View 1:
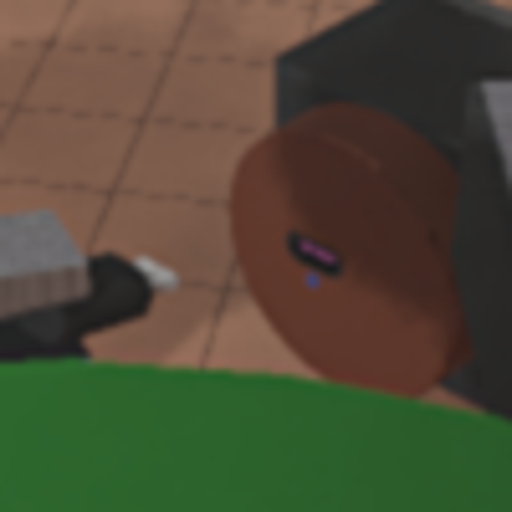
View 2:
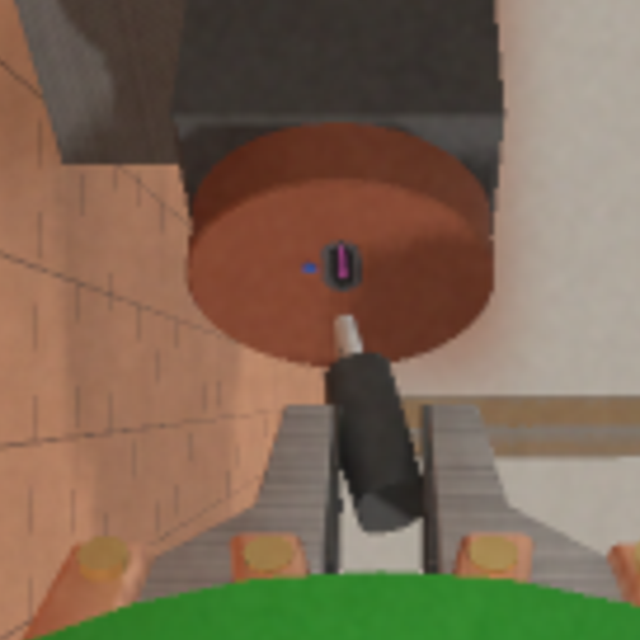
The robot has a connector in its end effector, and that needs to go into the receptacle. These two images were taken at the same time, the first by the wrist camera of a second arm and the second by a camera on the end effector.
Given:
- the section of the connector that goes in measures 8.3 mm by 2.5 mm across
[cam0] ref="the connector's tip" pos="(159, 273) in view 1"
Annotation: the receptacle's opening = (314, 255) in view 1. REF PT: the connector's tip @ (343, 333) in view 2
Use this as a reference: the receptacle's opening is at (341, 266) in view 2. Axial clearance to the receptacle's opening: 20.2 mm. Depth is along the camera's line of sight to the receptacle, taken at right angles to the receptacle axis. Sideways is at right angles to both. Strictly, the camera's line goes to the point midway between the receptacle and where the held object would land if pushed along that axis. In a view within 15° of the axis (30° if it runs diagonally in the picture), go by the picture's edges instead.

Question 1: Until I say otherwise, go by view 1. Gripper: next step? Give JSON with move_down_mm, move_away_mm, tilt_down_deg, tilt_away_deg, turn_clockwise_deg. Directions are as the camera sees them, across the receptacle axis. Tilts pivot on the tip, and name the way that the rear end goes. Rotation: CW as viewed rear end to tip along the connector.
{"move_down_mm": 9.7, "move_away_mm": -8.1, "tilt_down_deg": 10, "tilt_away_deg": 9, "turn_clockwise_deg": 0}
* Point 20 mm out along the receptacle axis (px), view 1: (223, 313)
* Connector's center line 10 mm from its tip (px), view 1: (111, 288)
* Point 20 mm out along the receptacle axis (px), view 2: (338, 387)
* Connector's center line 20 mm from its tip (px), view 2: (381, 473)
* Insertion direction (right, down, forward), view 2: [0.00, -0.79, 0.62]
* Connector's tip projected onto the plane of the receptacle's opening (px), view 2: (346, 208)
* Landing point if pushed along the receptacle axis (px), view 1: (251, 217)

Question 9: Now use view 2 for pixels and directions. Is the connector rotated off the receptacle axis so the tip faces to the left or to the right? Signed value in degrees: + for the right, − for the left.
-13
